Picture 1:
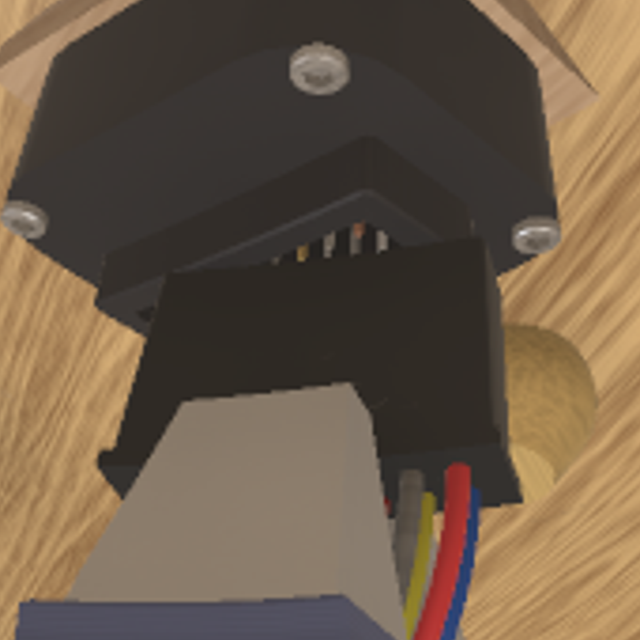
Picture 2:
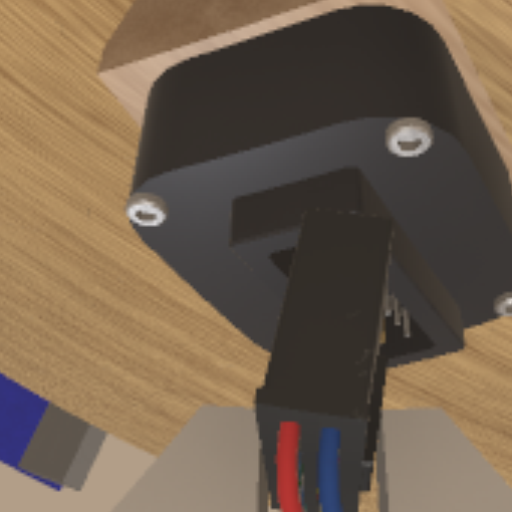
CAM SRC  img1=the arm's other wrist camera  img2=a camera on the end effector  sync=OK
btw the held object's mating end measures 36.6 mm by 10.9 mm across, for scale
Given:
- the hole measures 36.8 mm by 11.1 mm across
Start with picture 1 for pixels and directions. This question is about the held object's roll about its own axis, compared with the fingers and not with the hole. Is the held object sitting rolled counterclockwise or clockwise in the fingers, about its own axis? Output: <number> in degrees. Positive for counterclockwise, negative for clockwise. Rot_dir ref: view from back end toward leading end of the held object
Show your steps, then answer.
Across its leading end, its midline runs from (178, 302) to (493, 266)
Square in the fingers, that would run from (178, 302) to (493, 266)
So it's rolled about 0°
Final answer: 0
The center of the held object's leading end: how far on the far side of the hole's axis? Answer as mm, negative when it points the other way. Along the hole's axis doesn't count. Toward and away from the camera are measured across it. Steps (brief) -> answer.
Picture 1: leading end at (330, 289), hole at (272, 293)
Picture 2: leading end at (345, 289), hole at (359, 307)
Let g be the gap along the axis, d the offset away from picture 1's camera, and s the offset to the right in picture 1
s ≈ 6.5 mm
In picture 1 it looks -1.2 mm out along the axis: 0.86 g + 0.51 d - 0.02 s = -1.2
In picture 2 it looks -1.6 mm across the axis (right is positive): 0.91 d + 0.4 s = -1.6
Solving: g = 1.5 mm, d = -4.6 mm
Final answer: -4.6
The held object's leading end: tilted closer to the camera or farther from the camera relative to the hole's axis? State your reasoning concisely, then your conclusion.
Leading end at (330, 289)
10 mm back along its center line: (322, 356)
If it were straight, that would be at (327, 365)
The difference has a component of 7.7 px closer to the camera
At about 4.18 px/mm, that's 7.7 / 4.18 = 1.8 mm
Its back end leans asin(1.8 / 10) = 10° that way, so its leading end points farther from the camera
Final answer: farther
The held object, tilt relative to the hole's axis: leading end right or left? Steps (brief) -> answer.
Leading end at (330, 289)
10 mm back along its center line: (322, 356)
If it were straight, that would be at (327, 365)
The difference has a component of 5.4 px left
At about 9.62 px/mm, that's 5.4 / 9.62 = 0.6 mm
Its back end leans asin(0.6 / 10) = 3° that way, so its leading end points right
Final answer: right
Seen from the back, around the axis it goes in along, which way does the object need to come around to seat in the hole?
Counterclockwise
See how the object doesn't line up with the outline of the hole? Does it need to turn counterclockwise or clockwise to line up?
counterclockwise
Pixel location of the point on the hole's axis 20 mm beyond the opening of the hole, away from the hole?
(258, 446)
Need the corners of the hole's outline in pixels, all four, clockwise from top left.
(132, 313), (364, 219), (429, 263), (197, 350)
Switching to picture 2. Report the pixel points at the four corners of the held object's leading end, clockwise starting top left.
(304, 204), (394, 216), (379, 354), (307, 344)
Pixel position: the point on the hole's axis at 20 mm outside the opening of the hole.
(368, 429)
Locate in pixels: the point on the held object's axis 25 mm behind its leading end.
(316, 451)
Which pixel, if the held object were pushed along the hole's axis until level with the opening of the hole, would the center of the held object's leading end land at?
(345, 280)
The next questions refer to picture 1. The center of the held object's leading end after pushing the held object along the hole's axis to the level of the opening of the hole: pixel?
(331, 278)
